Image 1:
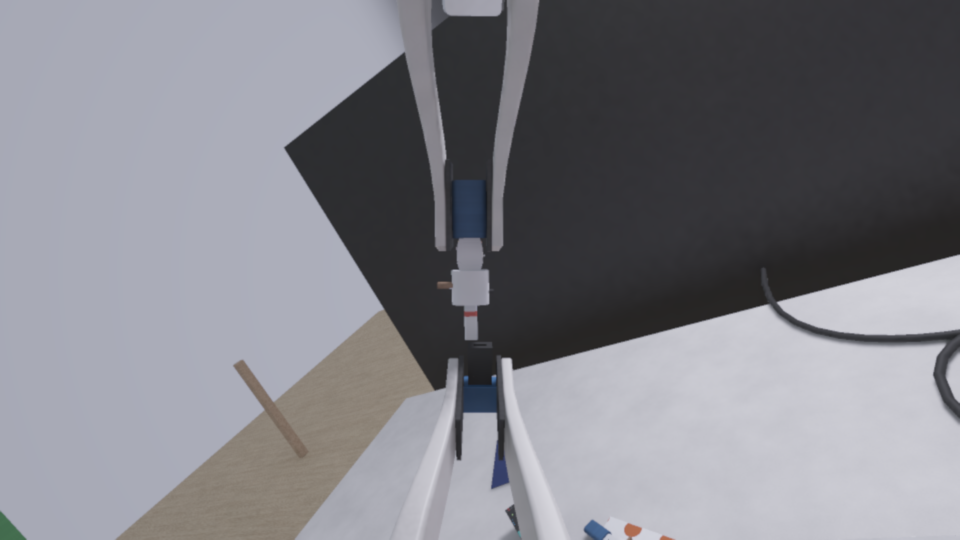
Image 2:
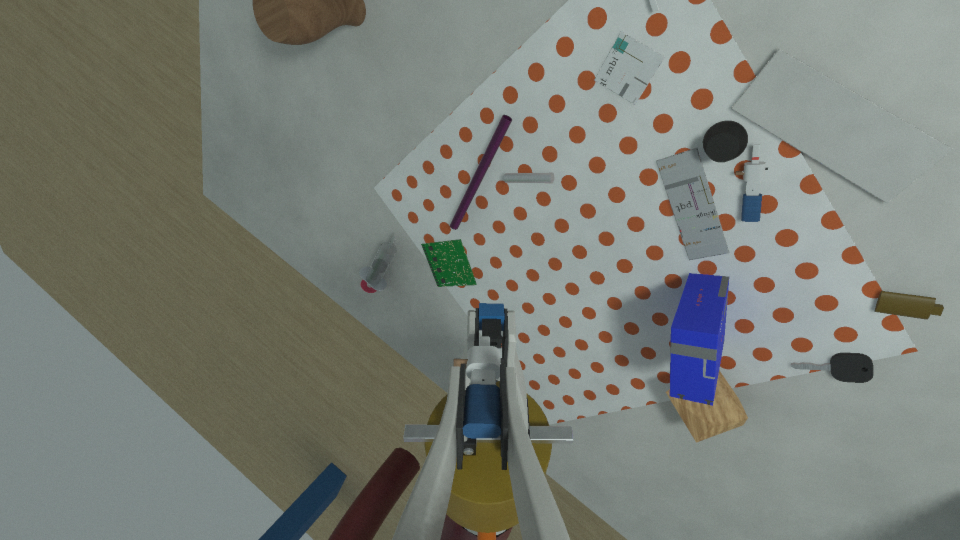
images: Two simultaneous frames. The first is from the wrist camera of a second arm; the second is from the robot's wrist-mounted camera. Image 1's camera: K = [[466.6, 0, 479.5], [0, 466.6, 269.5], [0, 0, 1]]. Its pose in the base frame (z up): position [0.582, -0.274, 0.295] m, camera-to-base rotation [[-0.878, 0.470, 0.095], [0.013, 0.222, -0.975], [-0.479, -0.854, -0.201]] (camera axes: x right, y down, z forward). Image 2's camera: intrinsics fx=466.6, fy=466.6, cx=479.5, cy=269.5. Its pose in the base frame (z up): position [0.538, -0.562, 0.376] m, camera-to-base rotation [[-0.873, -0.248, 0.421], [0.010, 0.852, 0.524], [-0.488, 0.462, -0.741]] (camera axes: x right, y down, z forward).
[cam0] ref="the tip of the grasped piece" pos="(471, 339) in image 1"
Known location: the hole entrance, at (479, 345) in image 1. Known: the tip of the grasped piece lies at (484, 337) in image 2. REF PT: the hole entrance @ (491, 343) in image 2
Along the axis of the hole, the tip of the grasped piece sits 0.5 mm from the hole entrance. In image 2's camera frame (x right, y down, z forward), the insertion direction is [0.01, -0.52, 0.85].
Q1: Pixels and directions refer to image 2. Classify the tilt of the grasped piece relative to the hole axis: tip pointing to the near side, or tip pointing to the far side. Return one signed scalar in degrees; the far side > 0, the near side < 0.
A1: 9
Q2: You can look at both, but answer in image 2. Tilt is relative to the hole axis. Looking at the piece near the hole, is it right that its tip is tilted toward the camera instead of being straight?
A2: No
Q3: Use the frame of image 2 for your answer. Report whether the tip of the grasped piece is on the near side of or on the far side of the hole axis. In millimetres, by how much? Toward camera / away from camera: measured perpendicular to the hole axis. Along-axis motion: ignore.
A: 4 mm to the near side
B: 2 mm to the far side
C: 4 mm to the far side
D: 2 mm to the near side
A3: A
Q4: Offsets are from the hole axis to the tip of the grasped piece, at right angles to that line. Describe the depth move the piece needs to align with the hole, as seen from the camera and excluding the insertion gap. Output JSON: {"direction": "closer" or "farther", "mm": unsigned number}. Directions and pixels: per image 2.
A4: {"direction": "farther", "mm": 4}
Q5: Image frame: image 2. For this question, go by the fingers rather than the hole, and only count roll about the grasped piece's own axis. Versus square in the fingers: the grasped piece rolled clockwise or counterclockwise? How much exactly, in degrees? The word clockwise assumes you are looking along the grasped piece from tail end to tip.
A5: Unclear from this view: probably between 4° clockwise and 26° counterclockwise. I'd look again from closer, or from another side.
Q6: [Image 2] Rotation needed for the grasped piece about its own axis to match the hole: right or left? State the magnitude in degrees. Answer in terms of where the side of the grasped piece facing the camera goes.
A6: Can't tell exactly from this view: somewhere between 22° left and 8° right. A closer look or another angle would help.
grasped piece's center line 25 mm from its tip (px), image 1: (470, 270)
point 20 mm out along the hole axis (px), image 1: (479, 290)
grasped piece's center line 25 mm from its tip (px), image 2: (483, 372)
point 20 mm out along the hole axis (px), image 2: (492, 377)
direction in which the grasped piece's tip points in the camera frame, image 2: [0.02, -0.38, 0.92]
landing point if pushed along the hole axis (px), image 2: (484, 336)
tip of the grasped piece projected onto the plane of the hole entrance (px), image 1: (471, 341)
